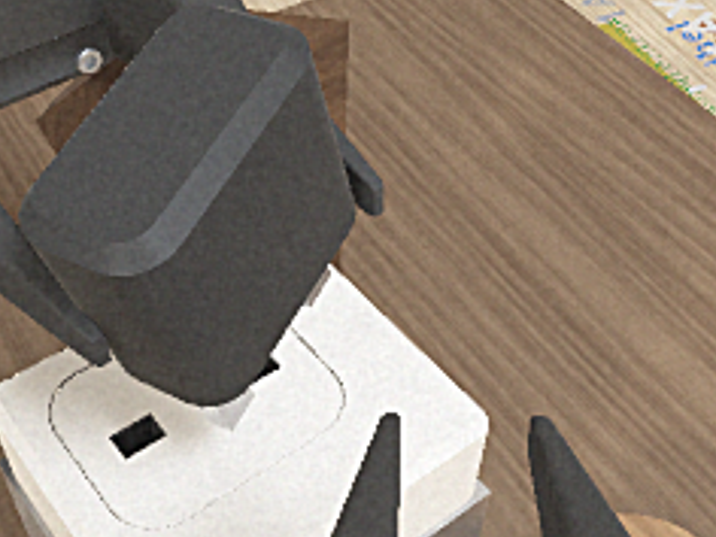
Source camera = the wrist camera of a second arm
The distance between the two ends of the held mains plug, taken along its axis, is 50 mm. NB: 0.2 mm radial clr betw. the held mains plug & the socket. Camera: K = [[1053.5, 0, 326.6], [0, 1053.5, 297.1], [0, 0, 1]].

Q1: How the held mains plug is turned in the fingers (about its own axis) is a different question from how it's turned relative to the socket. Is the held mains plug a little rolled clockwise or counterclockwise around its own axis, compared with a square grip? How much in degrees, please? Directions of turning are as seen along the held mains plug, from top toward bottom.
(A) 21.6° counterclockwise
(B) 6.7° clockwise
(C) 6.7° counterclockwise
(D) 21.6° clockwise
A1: A
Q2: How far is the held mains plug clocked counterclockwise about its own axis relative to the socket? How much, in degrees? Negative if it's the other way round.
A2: 21.7
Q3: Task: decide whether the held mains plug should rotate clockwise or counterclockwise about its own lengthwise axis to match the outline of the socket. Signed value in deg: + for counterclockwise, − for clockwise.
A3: -21.7
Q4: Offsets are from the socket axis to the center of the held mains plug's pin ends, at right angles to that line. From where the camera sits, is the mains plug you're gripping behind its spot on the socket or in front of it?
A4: In front
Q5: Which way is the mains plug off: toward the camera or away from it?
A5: Toward the camera, 5 mm.
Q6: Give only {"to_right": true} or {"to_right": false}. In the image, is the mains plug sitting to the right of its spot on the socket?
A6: {"to_right": true}
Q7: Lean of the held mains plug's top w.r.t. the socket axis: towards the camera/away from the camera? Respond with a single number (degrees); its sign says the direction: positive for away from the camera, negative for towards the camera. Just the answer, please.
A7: -6.6
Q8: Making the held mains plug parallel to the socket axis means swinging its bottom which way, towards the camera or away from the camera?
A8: towards
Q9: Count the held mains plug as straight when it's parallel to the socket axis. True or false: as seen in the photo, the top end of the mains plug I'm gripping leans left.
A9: True
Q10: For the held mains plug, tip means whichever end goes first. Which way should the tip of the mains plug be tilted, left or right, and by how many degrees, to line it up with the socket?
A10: Left, 12.9 degrees
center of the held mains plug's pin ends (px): (272, 347)
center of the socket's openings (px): (197, 401)
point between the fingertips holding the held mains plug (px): (249, 272)
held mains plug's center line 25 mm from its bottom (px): (225, 250)
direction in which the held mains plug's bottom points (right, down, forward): [0.20, 0.53, 0.82]
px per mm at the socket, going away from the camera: 5.1
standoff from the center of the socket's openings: 18 mm
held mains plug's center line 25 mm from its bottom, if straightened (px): (267, 226)
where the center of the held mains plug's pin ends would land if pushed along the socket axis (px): (276, 416)
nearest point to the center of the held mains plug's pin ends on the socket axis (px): (187, 331)
